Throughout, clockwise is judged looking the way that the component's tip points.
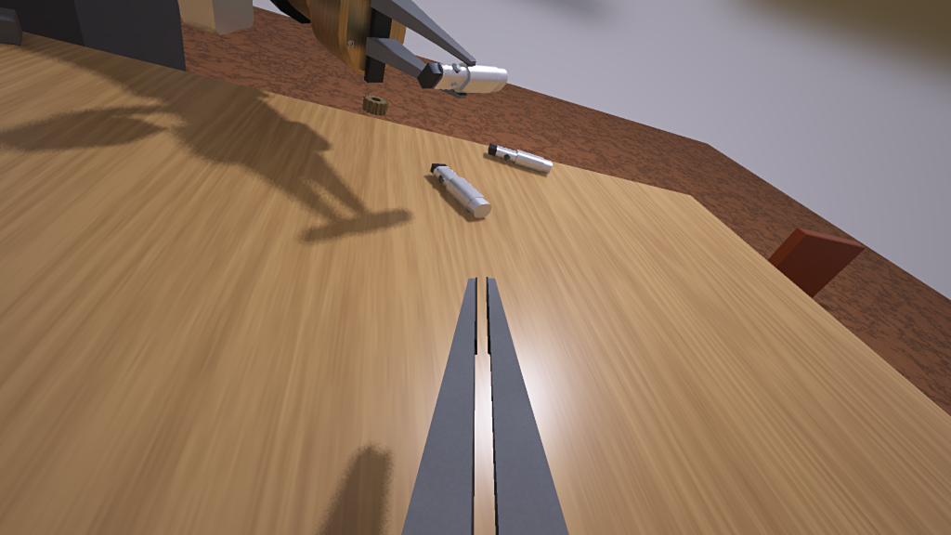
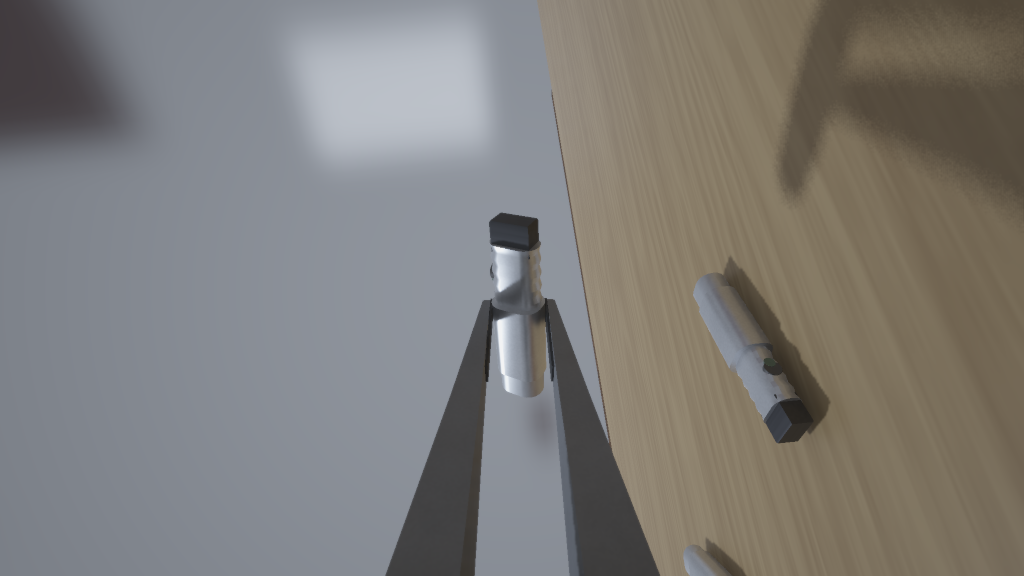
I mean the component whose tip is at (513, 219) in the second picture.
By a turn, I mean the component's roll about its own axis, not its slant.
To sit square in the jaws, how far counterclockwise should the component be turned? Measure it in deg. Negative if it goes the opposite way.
-28
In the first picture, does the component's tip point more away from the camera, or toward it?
toward
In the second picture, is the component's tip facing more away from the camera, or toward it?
toward
